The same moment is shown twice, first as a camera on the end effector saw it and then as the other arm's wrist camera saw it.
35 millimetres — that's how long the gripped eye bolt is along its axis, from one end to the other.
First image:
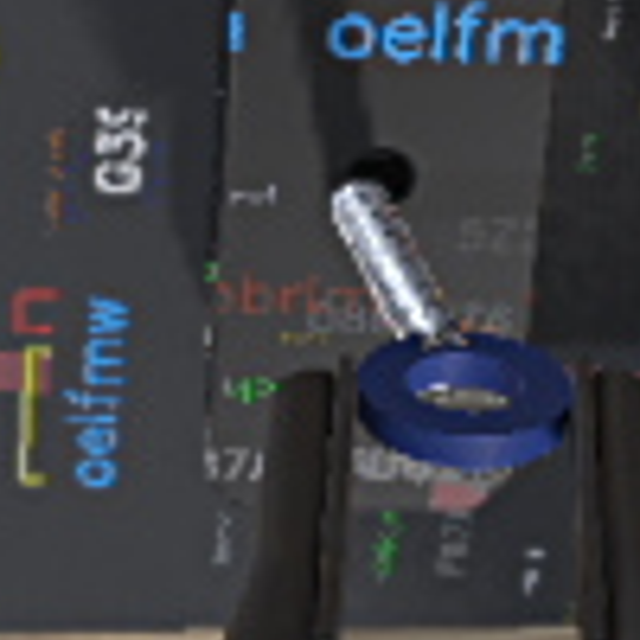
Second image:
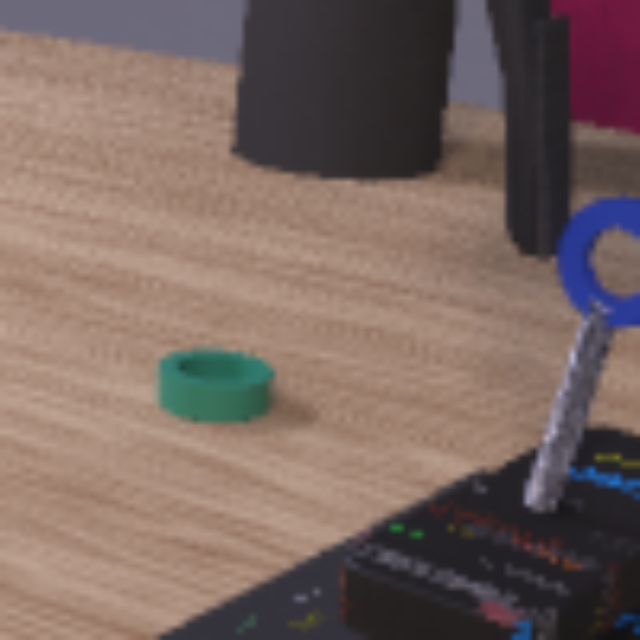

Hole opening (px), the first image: [382, 178]
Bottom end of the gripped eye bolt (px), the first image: [359, 203]
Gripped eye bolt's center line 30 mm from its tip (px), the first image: [471, 412]
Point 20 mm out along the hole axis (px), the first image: [403, 325]
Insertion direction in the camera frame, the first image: [-0.17, -0.38, 0.91]
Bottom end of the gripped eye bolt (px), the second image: [539, 503]
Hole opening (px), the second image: [560, 506]
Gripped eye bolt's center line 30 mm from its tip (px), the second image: [624, 246]
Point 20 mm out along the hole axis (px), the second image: [583, 331]
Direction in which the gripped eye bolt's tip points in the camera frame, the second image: [-0.25, 0.91, 0.34]
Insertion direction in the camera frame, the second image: [-0.08, 0.95, 0.30]
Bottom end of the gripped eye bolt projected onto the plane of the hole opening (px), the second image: [539, 507]
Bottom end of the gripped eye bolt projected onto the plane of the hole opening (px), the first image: [358, 200]
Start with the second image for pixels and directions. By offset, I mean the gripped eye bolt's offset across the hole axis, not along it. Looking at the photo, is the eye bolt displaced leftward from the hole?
Yes
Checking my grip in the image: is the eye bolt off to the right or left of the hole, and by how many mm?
Left, 2.2 mm
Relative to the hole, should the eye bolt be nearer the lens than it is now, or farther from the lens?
Farther
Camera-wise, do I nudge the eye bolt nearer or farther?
farther
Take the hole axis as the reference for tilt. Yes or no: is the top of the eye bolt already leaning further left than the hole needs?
no
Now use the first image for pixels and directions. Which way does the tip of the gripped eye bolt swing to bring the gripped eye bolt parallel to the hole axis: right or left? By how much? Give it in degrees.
Right, 10.1 deg
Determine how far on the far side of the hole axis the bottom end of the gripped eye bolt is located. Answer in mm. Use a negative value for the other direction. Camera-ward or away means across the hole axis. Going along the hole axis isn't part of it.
+1.6
